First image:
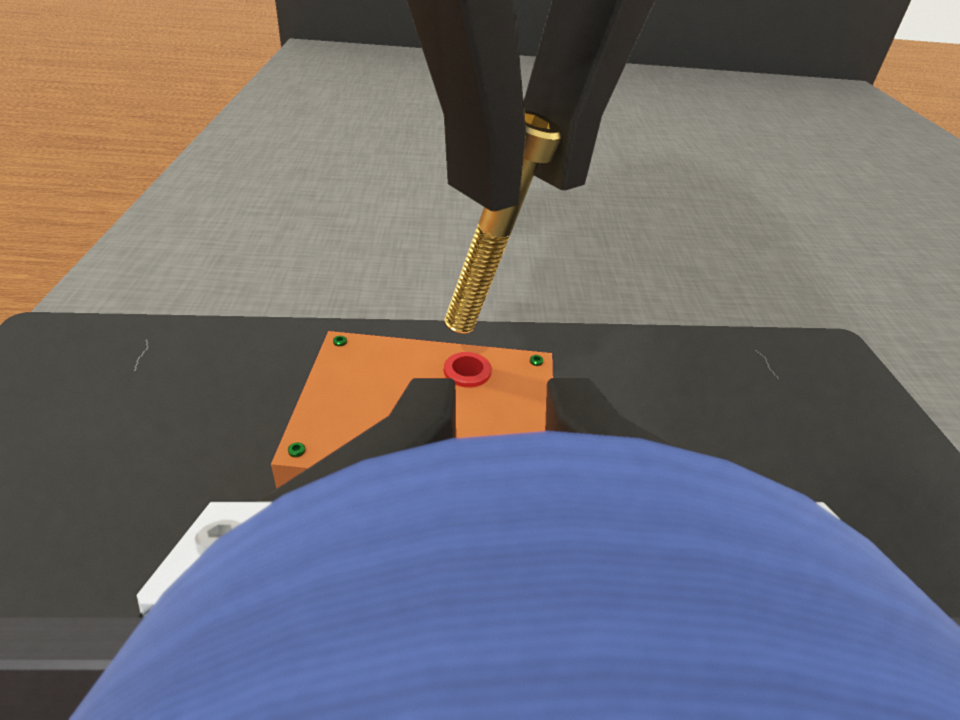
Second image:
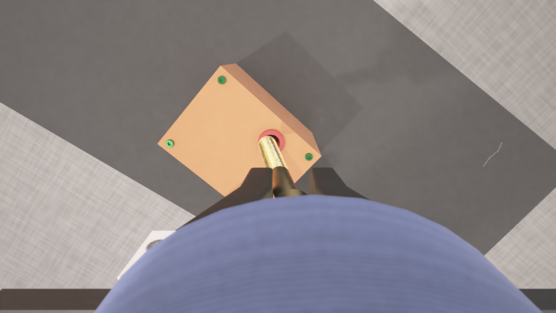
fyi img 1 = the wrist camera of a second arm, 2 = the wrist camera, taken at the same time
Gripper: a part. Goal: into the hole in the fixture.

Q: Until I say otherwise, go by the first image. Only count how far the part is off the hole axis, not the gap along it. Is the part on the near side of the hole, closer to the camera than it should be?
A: No

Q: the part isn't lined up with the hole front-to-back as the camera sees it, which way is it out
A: back, away from the camera

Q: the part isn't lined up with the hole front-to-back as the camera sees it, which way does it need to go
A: forward, toward the camera

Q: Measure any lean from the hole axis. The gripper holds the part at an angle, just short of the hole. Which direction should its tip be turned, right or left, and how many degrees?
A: Right, 14 degrees

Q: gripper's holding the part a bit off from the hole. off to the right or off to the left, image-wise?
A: to the left

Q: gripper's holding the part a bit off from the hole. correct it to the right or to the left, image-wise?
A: to the right

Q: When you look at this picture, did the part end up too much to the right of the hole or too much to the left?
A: left
